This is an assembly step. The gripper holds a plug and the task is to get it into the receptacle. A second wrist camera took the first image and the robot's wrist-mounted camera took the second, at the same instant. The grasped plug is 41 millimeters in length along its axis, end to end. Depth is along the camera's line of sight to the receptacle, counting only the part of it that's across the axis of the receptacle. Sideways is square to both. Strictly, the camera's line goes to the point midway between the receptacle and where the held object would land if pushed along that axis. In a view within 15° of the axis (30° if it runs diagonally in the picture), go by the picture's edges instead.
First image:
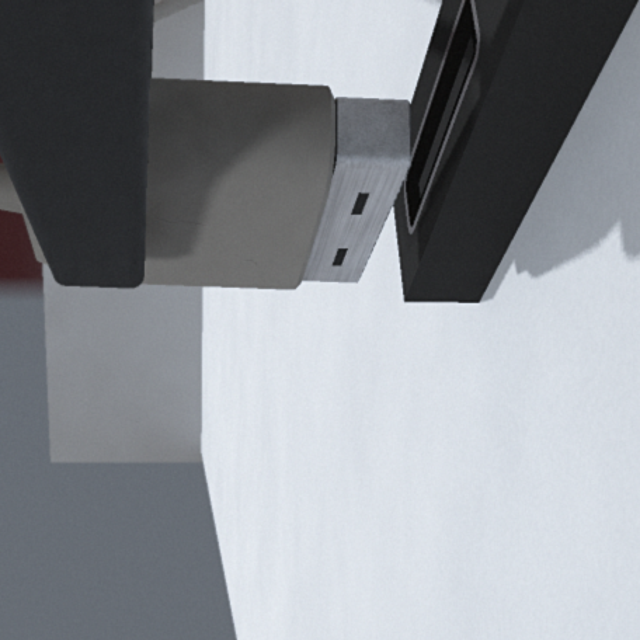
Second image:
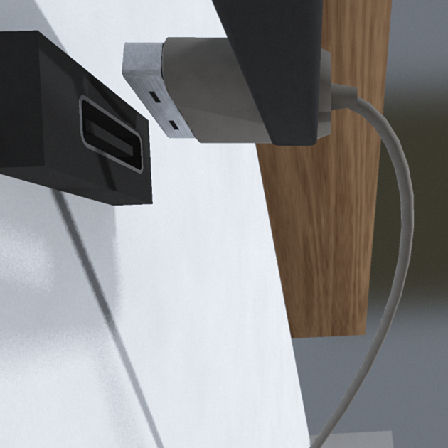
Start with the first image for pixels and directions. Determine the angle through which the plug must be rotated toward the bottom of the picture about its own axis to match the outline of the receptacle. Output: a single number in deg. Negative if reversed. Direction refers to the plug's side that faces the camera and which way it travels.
-11
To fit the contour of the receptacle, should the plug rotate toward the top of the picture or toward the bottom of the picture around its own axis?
up
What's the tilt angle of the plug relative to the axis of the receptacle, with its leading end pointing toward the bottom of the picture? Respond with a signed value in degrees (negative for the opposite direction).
2
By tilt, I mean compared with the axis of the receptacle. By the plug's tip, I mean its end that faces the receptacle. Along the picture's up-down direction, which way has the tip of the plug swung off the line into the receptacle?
Downward
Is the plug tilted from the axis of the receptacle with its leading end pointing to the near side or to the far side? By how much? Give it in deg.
near side, 1 deg
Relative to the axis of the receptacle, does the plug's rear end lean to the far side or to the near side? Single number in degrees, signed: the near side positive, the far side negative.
-1
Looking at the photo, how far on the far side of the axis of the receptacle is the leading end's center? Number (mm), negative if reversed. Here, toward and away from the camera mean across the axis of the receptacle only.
-6
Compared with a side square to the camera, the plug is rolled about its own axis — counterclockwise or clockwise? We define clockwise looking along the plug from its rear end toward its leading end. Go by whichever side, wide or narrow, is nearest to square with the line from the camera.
counterclockwise
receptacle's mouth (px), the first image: [437, 123]
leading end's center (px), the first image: [381, 202]
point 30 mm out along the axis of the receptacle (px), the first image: [186, 120]
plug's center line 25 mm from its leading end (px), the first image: [167, 193]
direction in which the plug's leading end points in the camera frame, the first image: [1.00, 0.03, 0.03]
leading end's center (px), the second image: [149, 95]
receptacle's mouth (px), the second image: [115, 139]
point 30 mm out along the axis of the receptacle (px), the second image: [250, 135]
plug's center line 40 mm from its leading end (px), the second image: [325, 96]
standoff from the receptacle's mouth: 7 mm
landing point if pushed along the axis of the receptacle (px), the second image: [117, 96]
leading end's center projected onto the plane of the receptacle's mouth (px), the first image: [441, 202]
